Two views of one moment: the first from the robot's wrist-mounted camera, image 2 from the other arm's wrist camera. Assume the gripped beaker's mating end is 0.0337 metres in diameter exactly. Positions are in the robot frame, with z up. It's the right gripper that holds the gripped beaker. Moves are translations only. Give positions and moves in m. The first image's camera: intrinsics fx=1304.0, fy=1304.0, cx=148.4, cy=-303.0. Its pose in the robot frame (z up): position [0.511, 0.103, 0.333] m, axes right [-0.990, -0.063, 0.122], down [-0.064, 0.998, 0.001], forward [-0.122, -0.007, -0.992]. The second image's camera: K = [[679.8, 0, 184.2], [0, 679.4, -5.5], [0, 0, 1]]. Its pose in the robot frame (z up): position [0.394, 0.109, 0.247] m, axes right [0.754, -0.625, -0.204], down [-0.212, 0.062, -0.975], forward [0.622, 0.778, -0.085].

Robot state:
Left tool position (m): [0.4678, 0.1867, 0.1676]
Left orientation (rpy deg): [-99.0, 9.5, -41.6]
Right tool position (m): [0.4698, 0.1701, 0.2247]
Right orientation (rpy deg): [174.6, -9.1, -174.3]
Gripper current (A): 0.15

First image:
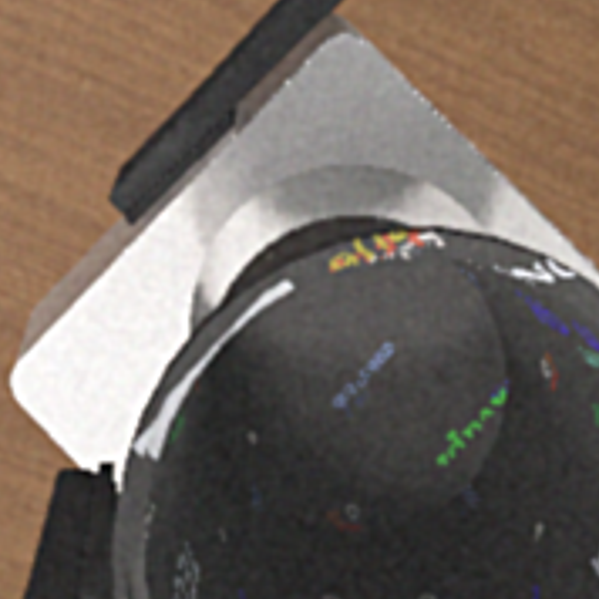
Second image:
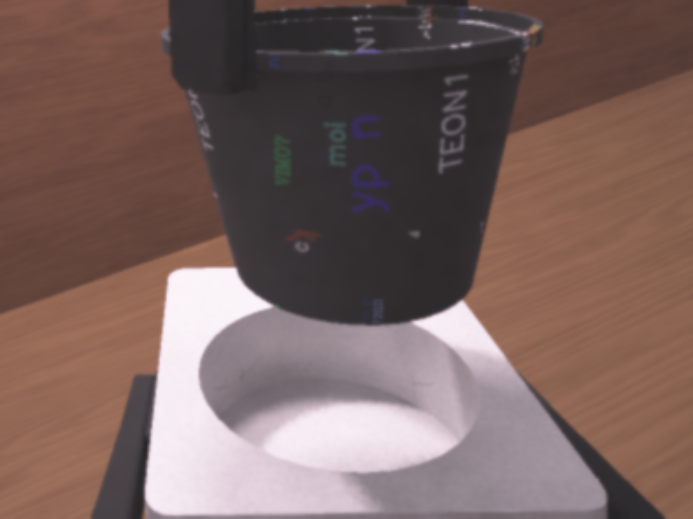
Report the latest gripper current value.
0.15 A
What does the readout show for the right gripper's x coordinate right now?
0.4698 m
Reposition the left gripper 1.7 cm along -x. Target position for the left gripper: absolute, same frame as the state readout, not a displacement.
[0.4508, 0.1867, 0.1676]
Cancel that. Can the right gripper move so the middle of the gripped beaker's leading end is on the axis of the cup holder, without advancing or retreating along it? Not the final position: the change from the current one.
[-0.0019, 0.0020, 0.0005]
